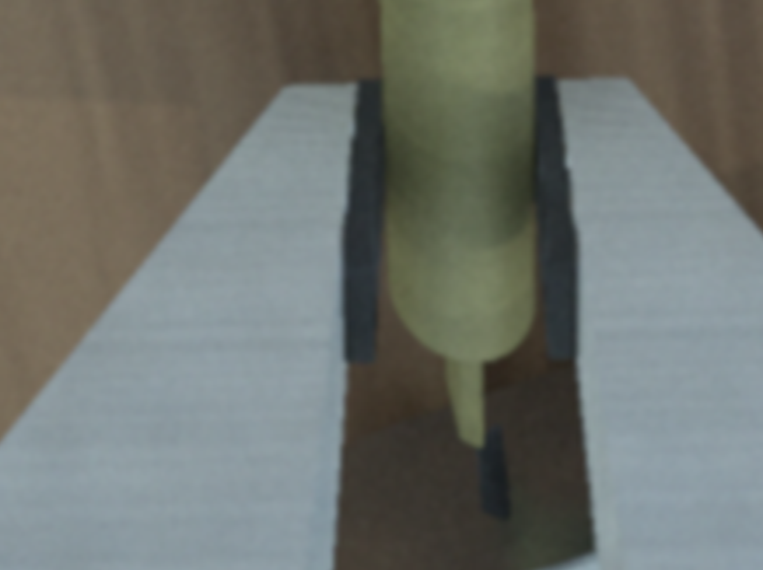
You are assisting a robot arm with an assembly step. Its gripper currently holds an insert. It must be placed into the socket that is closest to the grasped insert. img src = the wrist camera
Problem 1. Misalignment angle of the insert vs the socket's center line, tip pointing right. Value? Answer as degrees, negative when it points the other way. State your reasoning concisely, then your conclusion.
Tip at (462, 408)
30 mm back along its center line: (457, 82)
If it were straight, that would be at (340, 105)
The difference has a component of 116.5 px right
At about 12.74 px/mm, that's 116.5 / 12.74 = 9.1 mm
Its tail end leans asin(9.1 / 30) = 18° that way, so its tip points left
=> -18
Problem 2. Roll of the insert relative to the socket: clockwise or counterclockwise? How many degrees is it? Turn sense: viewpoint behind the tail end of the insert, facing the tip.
Counterclockwise, 6°
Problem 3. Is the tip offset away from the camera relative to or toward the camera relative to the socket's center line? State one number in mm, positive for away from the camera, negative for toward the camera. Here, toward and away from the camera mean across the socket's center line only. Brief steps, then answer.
Tip at (462, 408), socket at (492, 473)
Gap along the axis ≈ 5.4 mm
Pushed straight in, it lands at (483, 458)
Its miss has a component of 17.1 px away from the camera
Scale that way ≈ 7.46 px/mm
Offset = 17.1 / 7.46 = 2.3 mm
=> 2.3
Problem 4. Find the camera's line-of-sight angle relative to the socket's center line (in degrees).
53°
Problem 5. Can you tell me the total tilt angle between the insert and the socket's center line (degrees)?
18°
